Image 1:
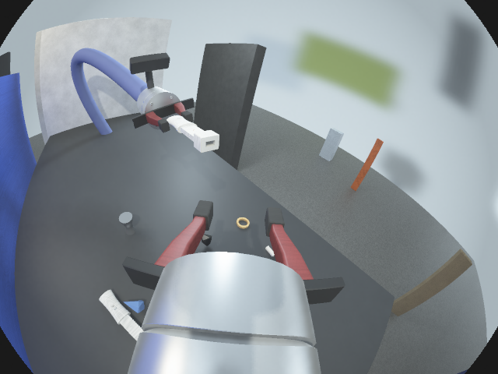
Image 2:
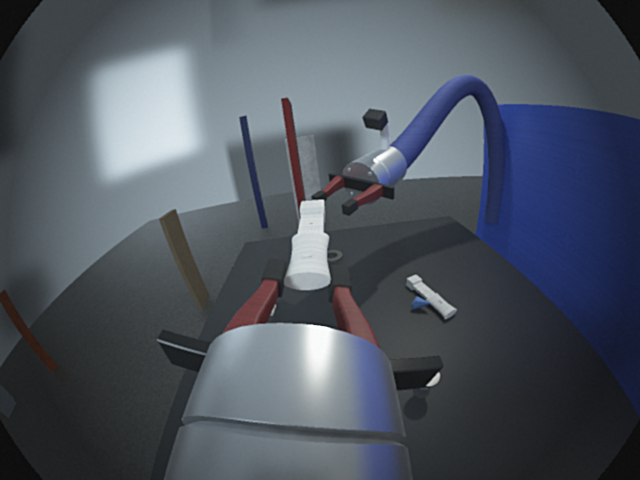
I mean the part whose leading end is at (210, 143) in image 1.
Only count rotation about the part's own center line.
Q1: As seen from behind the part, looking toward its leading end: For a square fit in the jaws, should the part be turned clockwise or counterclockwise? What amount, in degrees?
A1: Clockwise, 11 degrees
